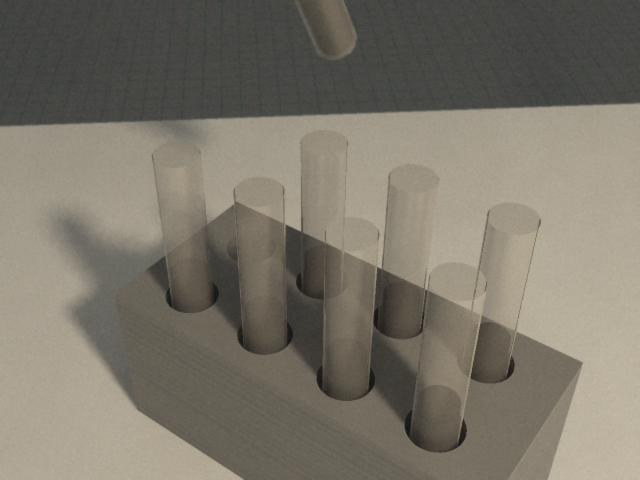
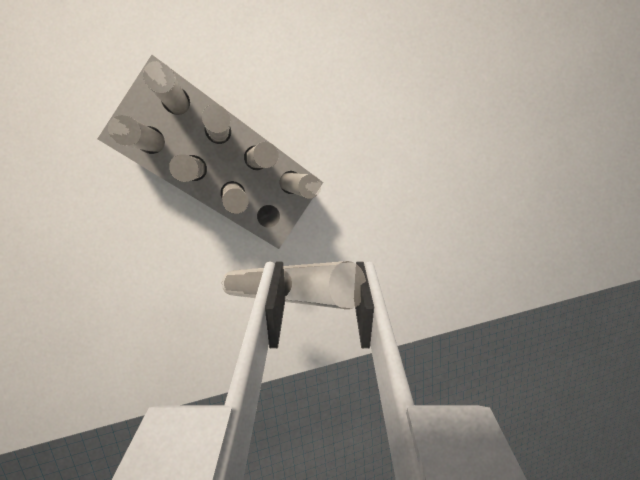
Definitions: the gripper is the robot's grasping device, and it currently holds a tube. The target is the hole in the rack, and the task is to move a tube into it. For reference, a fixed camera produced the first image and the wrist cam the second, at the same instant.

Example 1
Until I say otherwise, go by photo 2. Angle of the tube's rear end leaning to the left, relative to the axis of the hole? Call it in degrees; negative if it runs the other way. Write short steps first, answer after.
Leading end at [233, 282]
50 mm back along its center line: [281, 283]
If it were straight, that would be at [237, 335]
The difference has a component of 47.1 px to the right
At about 3.0 px/mm, that's 47.1 / 3.0 = 15.7 mm
Its rear end leans asin(15.7 / 50) = 18° that way, so its leading end points to the left
Answer: -18
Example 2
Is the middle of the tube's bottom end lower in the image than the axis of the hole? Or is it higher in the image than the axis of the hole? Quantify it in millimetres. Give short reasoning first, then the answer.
Leading end at [233, 282], hole at [268, 216]
Gap along the axis ≈ 55.8 mm
Pushed straight in, it lands at [230, 253]
Its miss has a component of 34.5 px toward the bottom of the picture
Scale that way ≈ 1.5 px/mm
Offset = 34.5 / 1.5 = 23.0 mm
Answer: Lower, 23.0 mm
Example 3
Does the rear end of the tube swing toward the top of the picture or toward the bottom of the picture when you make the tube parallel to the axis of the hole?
Down
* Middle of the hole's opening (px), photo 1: [251, 246]
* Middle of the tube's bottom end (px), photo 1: [337, 45]
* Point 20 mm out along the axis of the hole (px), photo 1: [248, 193]
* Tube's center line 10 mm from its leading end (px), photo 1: [326, 19]
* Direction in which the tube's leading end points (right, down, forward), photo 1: [0.31, 0.52, 0.80]
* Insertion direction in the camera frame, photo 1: [-0.01, 0.77, 0.63]
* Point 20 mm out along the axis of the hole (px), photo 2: [273, 221]
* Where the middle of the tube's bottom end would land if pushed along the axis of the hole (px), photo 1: [333, 202]
